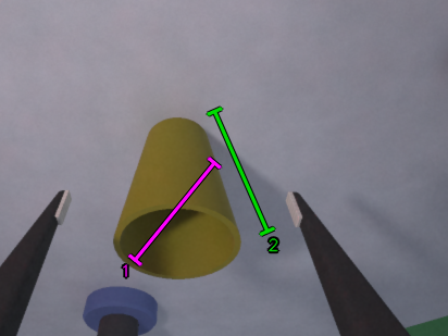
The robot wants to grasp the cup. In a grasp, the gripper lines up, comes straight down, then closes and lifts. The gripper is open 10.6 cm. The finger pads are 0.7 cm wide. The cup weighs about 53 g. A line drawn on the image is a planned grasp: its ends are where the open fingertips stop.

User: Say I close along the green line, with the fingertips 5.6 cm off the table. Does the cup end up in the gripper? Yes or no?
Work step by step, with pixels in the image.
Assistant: Open fingertips: [214, 111] and [267, 231]
Way in: clear.
Between the pads: nothing. They close 0.6 cm to the side of it.
Answer: No
